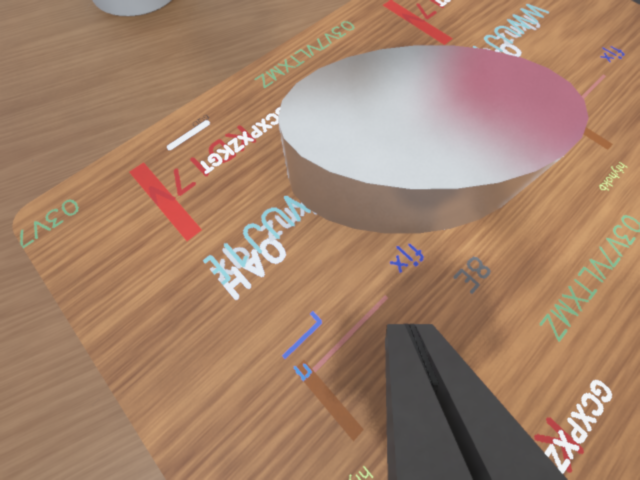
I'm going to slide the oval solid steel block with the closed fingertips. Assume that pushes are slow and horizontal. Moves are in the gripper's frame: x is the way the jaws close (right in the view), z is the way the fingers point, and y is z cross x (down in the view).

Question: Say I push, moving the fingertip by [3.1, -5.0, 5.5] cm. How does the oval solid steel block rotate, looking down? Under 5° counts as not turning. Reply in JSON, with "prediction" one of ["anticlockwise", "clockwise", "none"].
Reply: {"prediction": "anticlockwise"}
